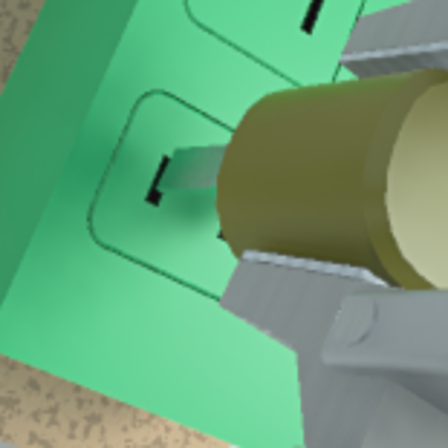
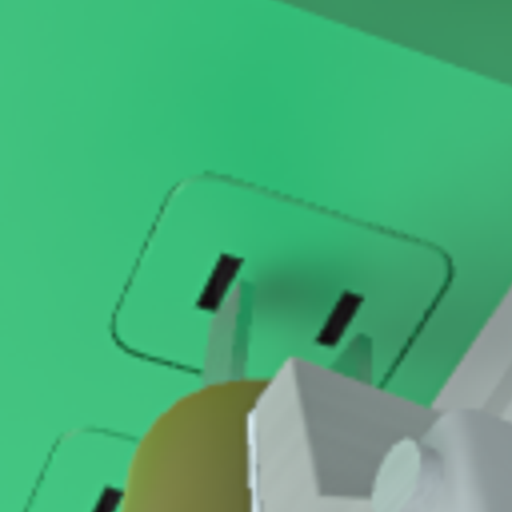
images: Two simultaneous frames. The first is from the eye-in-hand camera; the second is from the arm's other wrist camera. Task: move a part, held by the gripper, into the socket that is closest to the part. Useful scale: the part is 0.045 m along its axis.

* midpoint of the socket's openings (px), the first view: [196, 199]
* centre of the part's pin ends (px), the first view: [201, 194]
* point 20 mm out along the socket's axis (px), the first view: [278, 206]
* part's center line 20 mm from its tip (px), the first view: [299, 193]
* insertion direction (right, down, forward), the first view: [-0.49, 0.04, 0.87]
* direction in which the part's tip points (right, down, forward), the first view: [-0.59, 0.08, 0.81]
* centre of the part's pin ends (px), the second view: [291, 327]
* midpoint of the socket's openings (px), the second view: [279, 301]
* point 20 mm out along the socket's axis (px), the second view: [291, 445]
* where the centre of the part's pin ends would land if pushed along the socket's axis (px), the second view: [289, 308]
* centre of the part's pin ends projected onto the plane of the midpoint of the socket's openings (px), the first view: [191, 193]
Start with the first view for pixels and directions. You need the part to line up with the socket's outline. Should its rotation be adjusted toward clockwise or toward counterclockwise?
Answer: It should be adjusted toward counterclockwise.
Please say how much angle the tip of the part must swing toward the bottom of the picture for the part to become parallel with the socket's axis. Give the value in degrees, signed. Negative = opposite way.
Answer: -3
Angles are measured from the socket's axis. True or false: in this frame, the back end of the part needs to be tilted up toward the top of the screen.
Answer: False
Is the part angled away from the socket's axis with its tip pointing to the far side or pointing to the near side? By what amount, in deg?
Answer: 6 degrees to the near side
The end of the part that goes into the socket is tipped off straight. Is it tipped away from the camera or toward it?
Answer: toward
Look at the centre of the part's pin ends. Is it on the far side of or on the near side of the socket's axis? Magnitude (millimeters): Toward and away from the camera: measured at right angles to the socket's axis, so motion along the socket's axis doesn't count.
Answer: 1 mm to the near side
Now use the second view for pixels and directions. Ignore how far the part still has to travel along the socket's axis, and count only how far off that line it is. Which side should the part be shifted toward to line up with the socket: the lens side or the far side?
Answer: the lens side
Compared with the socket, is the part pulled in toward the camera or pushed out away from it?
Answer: Pushed out
